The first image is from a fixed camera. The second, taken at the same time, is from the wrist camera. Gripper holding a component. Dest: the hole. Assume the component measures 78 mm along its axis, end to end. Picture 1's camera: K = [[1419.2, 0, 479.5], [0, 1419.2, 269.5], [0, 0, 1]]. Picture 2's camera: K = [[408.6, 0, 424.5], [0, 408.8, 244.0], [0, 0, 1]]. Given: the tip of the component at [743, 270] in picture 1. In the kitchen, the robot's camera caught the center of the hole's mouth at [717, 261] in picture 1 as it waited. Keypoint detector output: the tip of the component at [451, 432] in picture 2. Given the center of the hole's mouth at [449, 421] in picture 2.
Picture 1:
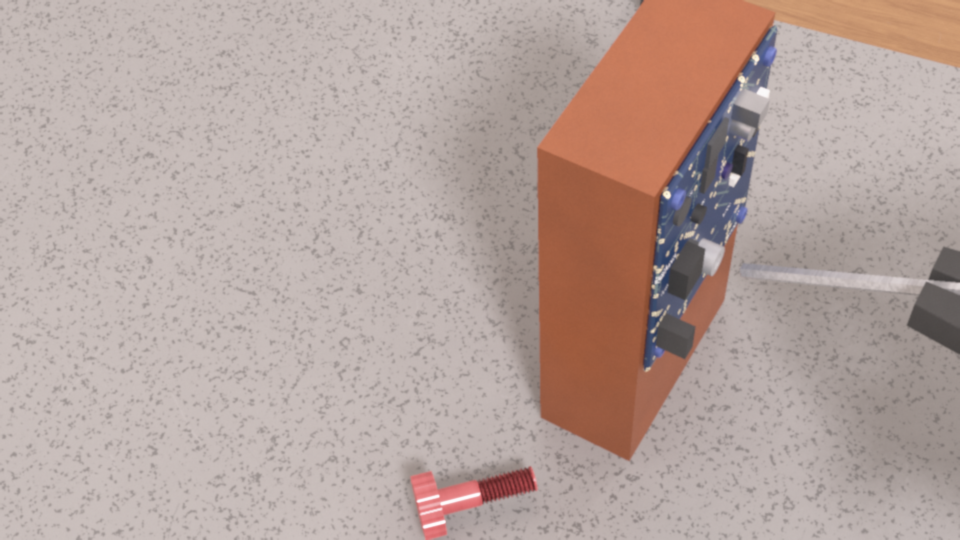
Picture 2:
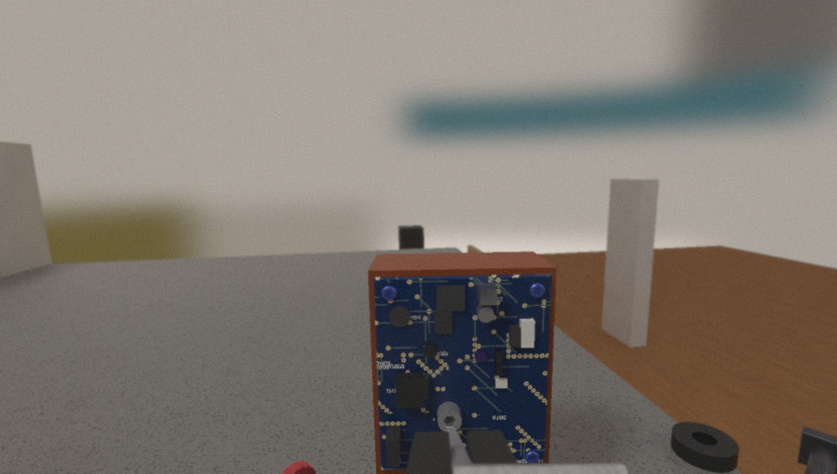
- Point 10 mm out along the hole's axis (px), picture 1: [752, 276]
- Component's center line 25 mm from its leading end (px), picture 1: [826, 278]
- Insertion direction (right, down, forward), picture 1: [-0.86, -0.40, 0.32]
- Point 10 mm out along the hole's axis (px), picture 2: [451, 439]
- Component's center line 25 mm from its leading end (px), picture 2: [454, 441]
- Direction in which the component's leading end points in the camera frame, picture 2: [0.03, 0.33, 0.94]
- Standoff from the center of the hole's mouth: 7.3 mm
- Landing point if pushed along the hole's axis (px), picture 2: [449, 419]
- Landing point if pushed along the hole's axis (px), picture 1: [718, 259]

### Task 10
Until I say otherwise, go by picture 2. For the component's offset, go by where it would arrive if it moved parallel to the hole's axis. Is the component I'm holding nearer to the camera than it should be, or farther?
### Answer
It's nearer than it should be.

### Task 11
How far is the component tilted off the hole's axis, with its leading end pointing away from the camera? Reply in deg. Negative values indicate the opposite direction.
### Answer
29

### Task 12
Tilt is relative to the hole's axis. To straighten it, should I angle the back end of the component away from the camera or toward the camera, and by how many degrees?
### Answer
Away from the camera, 29 degrees
